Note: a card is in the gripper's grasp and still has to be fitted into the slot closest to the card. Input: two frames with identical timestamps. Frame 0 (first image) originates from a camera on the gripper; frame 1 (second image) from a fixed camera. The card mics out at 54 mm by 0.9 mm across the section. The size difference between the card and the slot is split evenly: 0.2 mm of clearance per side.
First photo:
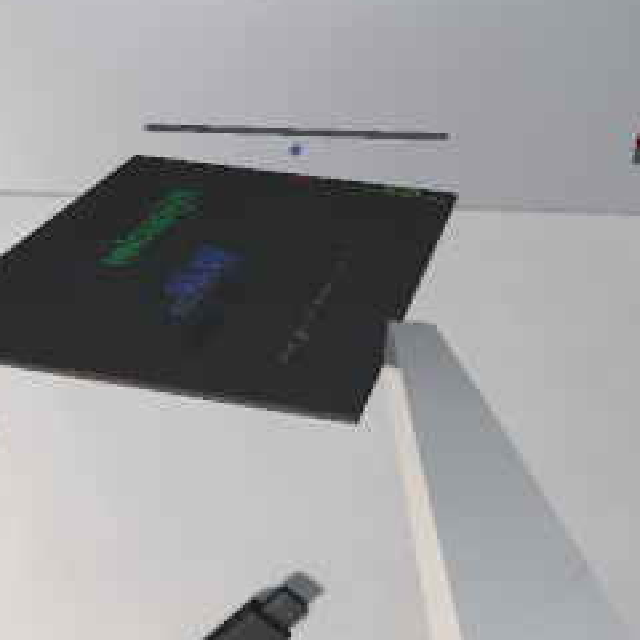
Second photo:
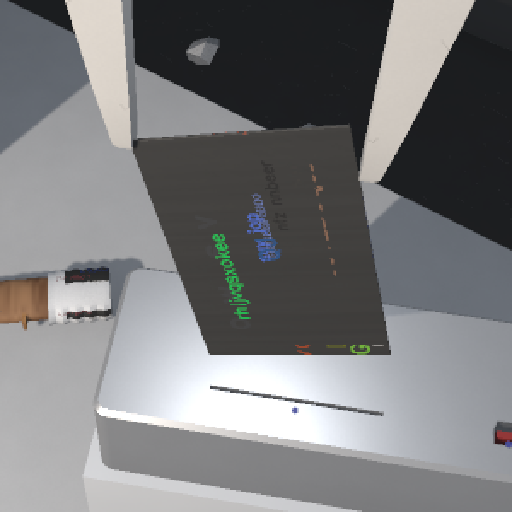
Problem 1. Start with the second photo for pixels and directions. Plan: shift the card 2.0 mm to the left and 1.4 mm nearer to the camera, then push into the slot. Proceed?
Not yet. That move goes the wrong way. Swing the card's rear end 16 deg to the right and 5 deg nearer to the camera, pivoting on its tip. Shift the card 2.0 mm to the right and 1.4 mm nearer to the camera. Then guide it straight in.
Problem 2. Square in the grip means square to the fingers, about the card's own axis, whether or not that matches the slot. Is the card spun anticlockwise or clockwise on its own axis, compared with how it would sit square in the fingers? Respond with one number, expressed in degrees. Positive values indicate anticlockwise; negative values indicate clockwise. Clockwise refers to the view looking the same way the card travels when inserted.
-1
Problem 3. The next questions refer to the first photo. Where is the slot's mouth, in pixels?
x=296, y=132
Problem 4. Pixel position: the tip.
x=291, y=175
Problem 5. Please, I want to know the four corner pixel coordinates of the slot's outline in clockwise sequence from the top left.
x=151, y=124, x=443, y=133, x=442, y=140, x=151, y=131
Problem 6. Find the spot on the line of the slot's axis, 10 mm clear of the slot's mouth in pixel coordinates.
x=298, y=152
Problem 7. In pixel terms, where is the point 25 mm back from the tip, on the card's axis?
x=253, y=219
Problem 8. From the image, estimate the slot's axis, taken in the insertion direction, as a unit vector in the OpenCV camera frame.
[0.03, -0.50, 0.86]
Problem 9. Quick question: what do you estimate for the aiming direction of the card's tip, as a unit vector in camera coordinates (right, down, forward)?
[0.30, -0.39, 0.87]
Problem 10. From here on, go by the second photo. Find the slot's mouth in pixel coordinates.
x=296, y=400
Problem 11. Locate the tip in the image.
x=297, y=354
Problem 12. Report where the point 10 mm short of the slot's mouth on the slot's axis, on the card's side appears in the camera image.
x=299, y=385
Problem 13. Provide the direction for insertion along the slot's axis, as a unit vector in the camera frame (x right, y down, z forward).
[-0.02, 0.66, 0.75]
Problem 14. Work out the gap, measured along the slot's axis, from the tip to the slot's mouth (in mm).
25.1
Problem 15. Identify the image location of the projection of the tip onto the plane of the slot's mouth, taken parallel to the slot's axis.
x=290, y=395
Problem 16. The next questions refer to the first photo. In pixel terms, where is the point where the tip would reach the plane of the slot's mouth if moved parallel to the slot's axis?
x=286, y=123
